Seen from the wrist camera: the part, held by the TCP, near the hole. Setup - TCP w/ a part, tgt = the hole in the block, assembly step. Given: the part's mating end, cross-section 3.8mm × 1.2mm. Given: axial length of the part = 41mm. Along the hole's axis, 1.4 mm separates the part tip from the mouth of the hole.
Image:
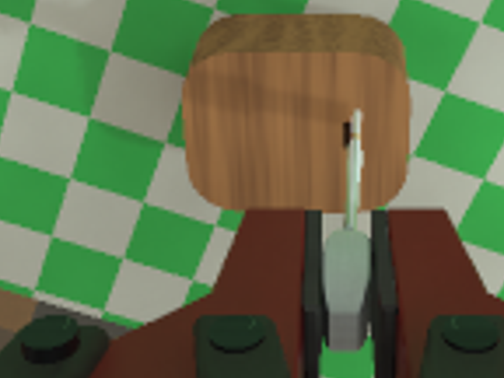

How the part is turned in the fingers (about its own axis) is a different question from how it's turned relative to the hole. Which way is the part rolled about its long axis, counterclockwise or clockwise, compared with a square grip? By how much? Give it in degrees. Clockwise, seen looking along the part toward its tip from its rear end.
Can't tell exactly from this view: probably between 28° clockwise and 8° counterclockwise. I'd look again from closer, or from another side.
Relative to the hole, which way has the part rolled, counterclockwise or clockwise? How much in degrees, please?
Can't tell exactly from this view: somewhere between 5° clockwise and 31° counterclockwise. I'd look again from closer, or from another side.
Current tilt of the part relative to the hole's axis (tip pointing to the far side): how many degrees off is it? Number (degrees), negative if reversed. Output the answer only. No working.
-1
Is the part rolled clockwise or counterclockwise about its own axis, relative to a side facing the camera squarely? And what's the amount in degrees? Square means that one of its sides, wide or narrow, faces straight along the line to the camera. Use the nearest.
Unclear from this view: probably between 22° clockwise and 14° counterclockwise. I'd look again from closer, or from another side.
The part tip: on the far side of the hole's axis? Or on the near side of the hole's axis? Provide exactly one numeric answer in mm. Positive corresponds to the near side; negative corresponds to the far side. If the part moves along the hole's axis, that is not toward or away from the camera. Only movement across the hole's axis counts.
+3.1
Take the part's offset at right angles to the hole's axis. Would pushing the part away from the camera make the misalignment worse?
No
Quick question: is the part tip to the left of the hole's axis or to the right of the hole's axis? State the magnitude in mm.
right, 1.3 mm
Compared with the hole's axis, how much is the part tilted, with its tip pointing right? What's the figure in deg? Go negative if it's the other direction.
+3
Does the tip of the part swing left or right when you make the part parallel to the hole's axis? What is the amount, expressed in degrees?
left, 3°
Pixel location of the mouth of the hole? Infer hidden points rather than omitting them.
[348, 135]
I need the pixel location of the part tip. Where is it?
[357, 121]
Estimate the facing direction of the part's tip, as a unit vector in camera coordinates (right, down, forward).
[0.06, -0.44, 0.89]
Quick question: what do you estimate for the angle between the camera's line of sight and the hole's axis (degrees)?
31°
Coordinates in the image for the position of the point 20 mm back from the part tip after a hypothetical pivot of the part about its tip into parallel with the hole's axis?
[359, 205]
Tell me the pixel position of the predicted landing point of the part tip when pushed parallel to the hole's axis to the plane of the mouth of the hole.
[356, 116]
